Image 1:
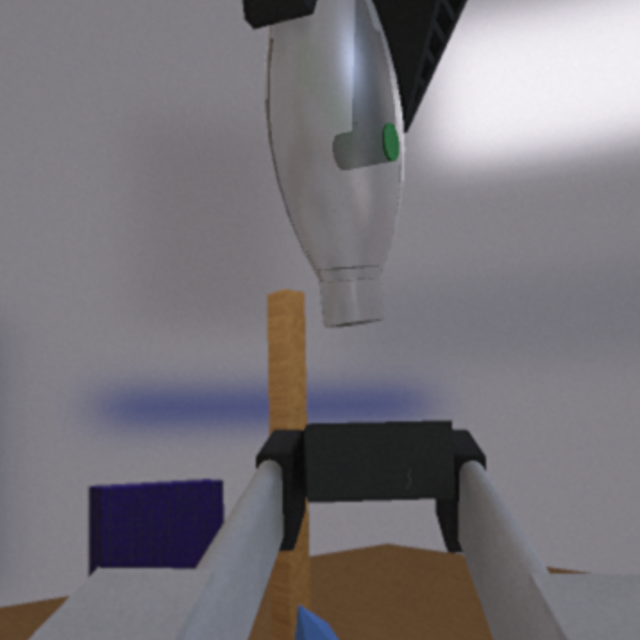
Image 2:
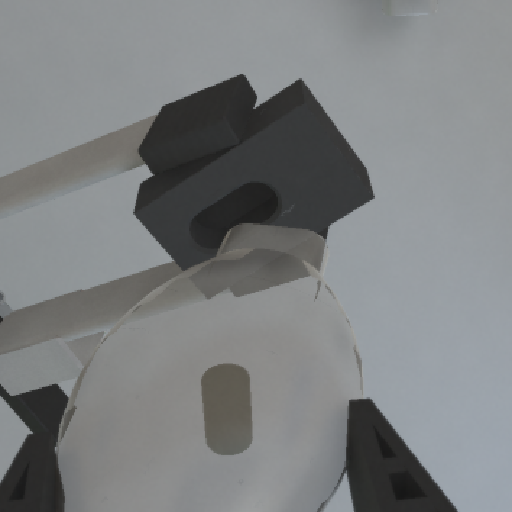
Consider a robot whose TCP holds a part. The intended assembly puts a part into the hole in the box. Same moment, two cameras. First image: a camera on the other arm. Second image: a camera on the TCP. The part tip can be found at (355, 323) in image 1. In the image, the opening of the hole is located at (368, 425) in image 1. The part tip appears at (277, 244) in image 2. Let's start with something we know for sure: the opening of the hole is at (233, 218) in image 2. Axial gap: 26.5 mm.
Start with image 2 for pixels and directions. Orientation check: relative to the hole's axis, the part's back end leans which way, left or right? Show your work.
Tip at (277, 244)
50 mm back along its center line: (211, 417)
If it were straight, that would be at (286, 404)
The difference has a component of 75.2 px left
At about 6.19 px/mm, that's 75.2 / 6.19 = 12.1 mm
Its back end leans asin(12.1 / 50) = 14° that way, so its tip points right
Answer: Left
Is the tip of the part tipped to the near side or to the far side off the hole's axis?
Near side
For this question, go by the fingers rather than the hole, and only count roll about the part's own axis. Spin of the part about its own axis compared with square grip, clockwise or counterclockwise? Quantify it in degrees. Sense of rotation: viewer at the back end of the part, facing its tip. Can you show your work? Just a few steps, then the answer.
Across its tip, its midline runs from (229, 239) to (326, 250)
Square in the fingers, that would run from (229, 239) to (326, 250)
So it's rolled about 0°
Answer: 0°
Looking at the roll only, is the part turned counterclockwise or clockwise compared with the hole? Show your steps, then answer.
Across its tip, its midline runs from (229, 239) to (326, 250)
Matched to the hole, that would run from (238, 263) to (318, 225)
So it's rolled about 34° clockwise
Answer: Clockwise
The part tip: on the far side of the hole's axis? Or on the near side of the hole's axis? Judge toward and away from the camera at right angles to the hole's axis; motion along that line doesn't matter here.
Near side
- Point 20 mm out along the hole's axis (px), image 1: (365, 340)
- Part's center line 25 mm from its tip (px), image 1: (346, 221)
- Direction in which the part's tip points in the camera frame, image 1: [0.09, 0.98, 0.19]
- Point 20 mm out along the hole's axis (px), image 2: (232, 262)
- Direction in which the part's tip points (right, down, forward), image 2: [0.21, -0.47, 0.86]
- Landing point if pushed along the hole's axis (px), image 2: (274, 187)
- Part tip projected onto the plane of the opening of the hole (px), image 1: (358, 427)
